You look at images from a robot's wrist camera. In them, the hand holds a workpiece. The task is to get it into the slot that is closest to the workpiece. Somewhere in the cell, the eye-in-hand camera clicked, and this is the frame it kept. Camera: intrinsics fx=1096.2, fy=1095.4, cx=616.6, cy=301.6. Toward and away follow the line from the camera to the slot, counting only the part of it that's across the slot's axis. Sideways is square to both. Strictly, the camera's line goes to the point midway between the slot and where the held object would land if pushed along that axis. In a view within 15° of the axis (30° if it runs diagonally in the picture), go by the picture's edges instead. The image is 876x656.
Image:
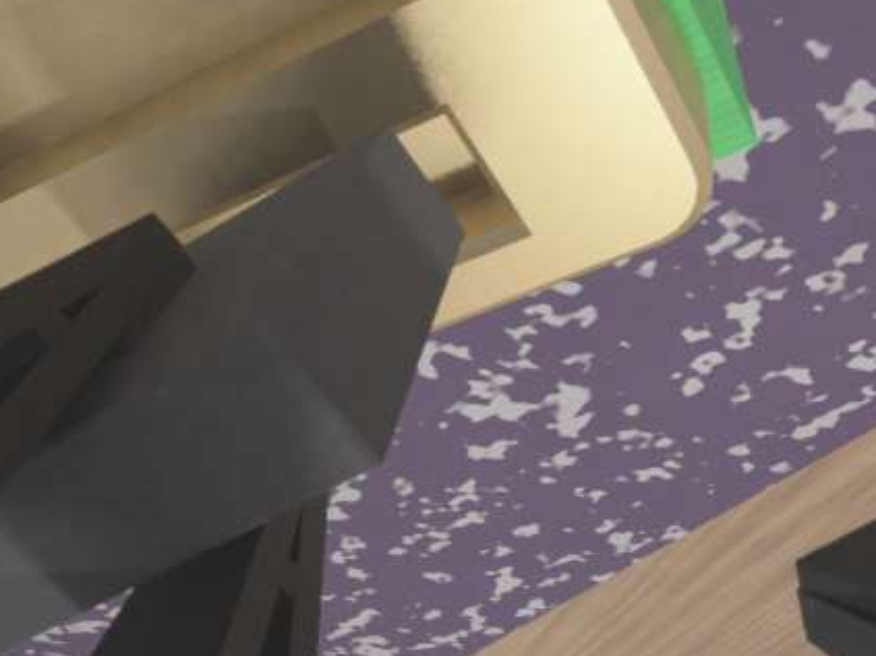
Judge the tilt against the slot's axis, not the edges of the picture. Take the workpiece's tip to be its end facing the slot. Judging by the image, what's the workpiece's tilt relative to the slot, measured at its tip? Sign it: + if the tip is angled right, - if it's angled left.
5°

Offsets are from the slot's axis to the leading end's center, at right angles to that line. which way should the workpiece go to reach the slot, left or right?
right

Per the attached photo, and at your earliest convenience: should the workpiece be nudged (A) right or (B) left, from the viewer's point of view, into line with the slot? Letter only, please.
A

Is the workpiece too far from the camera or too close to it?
Too close to the camera, by 2.9 mm.

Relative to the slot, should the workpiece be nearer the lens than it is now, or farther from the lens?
Farther

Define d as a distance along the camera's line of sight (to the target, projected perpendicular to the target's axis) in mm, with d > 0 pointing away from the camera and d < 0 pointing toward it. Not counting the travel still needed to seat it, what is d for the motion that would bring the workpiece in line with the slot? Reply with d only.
2.9

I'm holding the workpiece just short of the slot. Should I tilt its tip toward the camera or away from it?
Toward the camera.

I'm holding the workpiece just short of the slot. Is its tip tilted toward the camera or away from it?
Away from the camera.

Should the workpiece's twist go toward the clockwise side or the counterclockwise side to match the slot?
clockwise

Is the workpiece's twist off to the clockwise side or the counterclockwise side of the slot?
counterclockwise
